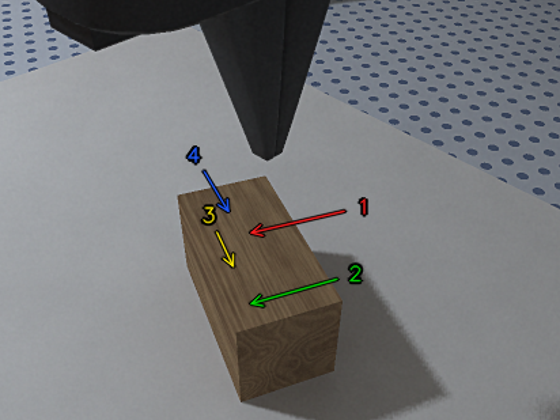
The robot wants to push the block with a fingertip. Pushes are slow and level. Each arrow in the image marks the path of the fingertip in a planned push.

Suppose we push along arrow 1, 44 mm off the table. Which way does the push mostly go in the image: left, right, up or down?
left

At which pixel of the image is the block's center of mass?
(254, 281)

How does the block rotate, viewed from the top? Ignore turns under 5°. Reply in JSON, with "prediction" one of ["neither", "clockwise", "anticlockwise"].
{"prediction": "anticlockwise"}
